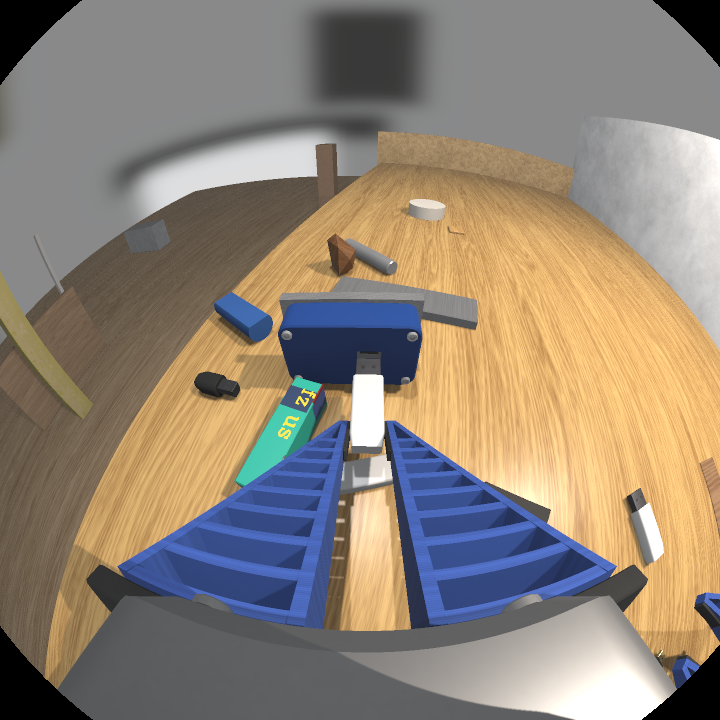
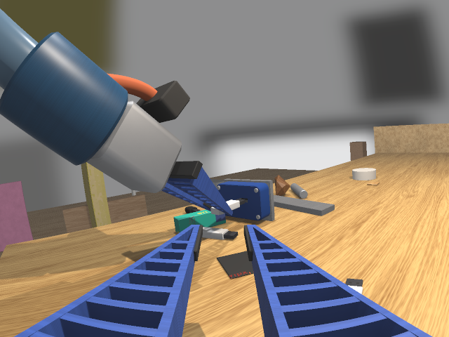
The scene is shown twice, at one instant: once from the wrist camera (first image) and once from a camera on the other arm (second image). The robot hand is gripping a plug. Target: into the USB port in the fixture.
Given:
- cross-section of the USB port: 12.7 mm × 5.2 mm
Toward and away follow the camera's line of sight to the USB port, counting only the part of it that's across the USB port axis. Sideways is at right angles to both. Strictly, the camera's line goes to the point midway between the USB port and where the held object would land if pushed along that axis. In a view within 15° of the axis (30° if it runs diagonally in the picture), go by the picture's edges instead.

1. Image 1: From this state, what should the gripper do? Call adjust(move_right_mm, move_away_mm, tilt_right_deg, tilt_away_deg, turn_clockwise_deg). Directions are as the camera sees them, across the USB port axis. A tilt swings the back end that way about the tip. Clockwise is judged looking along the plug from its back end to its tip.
adjust(0.2, -0.1, 0, 0, 0)
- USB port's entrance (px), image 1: [369, 355]
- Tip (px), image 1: [368, 361]
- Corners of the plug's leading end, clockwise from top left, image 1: [356, 358], [380, 358], [380, 364], [356, 364]
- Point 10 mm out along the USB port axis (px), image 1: [368, 369]
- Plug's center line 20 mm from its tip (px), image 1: [367, 393]
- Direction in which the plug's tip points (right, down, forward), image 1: [0.02, -0.72, 0.69]
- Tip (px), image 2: [241, 201]
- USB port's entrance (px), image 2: [243, 200]
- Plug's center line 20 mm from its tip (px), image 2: [231, 205]
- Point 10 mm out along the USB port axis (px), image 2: [238, 202]
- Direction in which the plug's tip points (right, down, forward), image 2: [0.66, -0.14, 0.74]
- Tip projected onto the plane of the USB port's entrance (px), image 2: [243, 200]
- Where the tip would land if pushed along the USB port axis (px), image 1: [368, 355]
